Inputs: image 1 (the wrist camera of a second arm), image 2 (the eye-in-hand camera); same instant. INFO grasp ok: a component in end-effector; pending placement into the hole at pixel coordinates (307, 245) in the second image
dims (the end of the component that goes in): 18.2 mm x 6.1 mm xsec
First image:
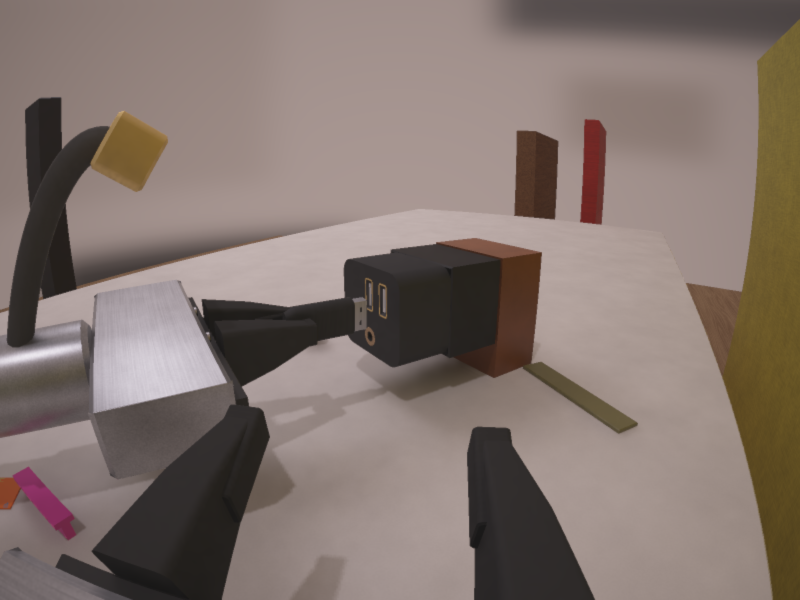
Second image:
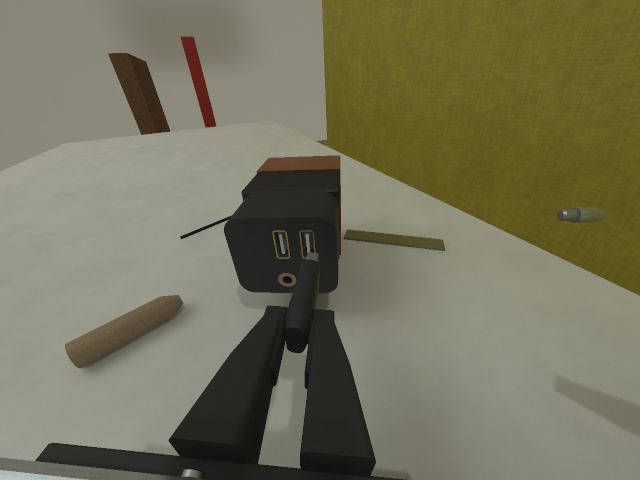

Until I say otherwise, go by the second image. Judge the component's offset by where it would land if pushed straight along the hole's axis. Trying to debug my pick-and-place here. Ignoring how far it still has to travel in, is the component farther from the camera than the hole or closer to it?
Farther
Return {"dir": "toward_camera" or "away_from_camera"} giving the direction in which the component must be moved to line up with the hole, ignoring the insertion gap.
{"dir": "toward_camera"}
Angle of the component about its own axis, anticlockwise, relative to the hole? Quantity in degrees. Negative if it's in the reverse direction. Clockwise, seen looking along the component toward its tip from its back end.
-5
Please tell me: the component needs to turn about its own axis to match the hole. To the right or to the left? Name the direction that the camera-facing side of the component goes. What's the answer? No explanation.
left
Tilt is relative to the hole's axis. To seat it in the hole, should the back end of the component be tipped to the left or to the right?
right
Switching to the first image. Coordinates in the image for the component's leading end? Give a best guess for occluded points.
(364, 313)
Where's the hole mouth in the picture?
(382, 301)
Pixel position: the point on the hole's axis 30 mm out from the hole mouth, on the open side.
(338, 309)
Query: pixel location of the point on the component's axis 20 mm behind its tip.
(332, 319)
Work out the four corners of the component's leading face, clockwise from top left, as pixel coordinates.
(362, 296), (367, 300), (366, 329), (361, 325)
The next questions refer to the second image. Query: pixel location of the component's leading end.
(313, 265)
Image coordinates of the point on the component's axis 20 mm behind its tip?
(307, 290)
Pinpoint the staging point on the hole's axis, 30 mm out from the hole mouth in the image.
(301, 278)
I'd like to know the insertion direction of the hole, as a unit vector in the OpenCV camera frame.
[0.07, -0.55, 0.84]
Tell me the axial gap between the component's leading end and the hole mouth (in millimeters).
15.4
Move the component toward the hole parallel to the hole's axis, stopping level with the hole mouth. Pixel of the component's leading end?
(315, 249)
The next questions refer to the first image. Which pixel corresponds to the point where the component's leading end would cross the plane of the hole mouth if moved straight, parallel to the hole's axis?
(386, 308)
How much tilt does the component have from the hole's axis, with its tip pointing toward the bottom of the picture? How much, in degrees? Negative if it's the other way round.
1
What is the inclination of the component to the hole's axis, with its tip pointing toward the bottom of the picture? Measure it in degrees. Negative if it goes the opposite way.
1
